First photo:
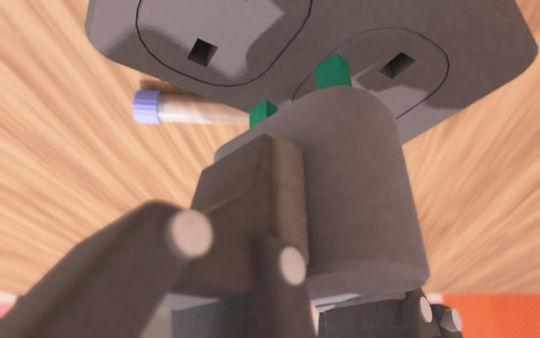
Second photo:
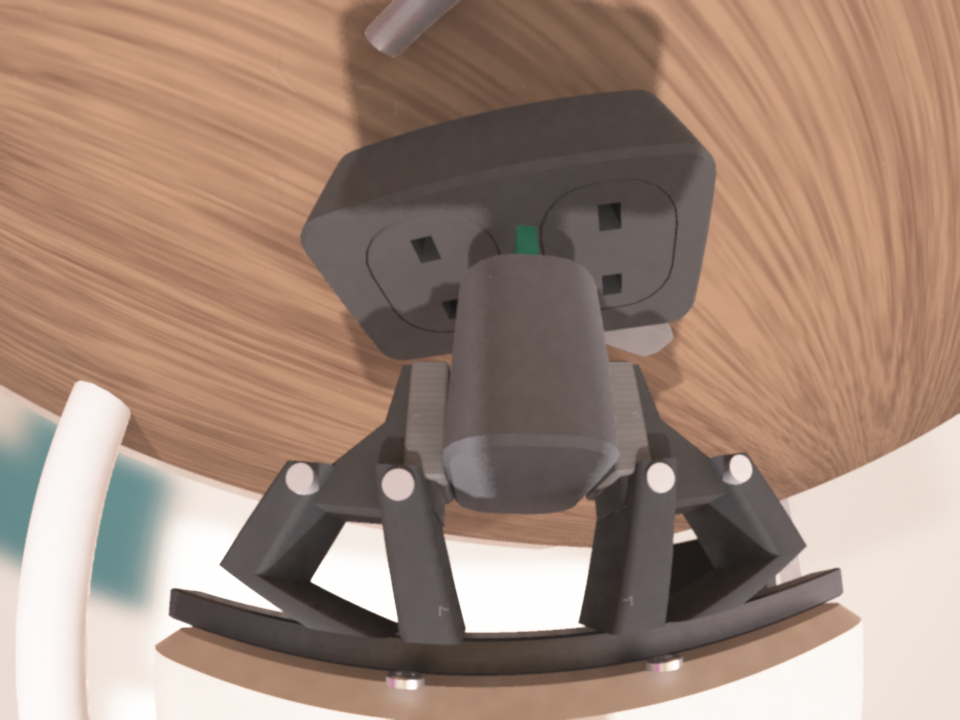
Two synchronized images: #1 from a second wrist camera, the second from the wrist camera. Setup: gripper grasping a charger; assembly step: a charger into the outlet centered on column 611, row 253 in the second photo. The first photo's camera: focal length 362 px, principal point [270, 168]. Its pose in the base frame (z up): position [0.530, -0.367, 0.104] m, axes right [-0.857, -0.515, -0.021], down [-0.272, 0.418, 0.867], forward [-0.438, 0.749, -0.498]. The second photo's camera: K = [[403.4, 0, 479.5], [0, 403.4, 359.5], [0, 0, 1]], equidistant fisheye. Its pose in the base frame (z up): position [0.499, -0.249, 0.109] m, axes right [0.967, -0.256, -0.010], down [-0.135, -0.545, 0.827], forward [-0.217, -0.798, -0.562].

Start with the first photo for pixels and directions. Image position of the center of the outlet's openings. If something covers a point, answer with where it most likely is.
[220, 20]

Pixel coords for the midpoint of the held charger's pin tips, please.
[294, 87]

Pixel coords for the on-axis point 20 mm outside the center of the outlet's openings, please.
[211, 89]

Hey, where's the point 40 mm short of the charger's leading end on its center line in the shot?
[304, 247]

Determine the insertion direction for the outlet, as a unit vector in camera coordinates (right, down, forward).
[0.02, -0.87, 0.50]

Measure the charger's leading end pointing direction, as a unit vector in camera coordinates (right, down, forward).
[-0.01, -0.88, 0.48]

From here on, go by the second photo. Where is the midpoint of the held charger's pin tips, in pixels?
[521, 273]

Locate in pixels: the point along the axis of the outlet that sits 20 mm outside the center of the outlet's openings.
[630, 316]

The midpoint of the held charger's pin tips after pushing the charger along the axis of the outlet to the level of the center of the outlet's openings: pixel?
[519, 256]

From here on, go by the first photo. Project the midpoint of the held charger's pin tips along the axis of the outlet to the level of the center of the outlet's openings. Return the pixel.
[294, 69]

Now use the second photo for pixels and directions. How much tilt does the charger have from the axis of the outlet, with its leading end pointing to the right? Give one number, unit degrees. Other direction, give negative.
2

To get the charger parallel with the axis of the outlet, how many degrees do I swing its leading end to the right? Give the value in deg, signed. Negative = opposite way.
-2

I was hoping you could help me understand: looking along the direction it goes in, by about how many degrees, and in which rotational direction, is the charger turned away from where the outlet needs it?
15° clockwise

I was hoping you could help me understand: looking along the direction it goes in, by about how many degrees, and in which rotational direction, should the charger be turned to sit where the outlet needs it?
15° counterclockwise

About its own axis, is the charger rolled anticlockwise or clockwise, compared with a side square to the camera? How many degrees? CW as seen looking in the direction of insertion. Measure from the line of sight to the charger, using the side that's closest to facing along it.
clockwise, 5 deg

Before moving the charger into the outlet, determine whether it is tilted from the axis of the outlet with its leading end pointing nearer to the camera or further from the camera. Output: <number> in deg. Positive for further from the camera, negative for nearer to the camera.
0

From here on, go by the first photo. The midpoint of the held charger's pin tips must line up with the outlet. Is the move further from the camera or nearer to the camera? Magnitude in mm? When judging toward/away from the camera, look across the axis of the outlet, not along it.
nearer, 13.2 mm

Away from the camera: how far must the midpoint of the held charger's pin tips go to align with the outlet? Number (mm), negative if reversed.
-13.2

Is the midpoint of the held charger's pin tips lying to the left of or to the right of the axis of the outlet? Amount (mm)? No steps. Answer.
right, 17.8 mm

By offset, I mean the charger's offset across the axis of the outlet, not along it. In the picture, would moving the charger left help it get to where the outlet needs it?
Yes
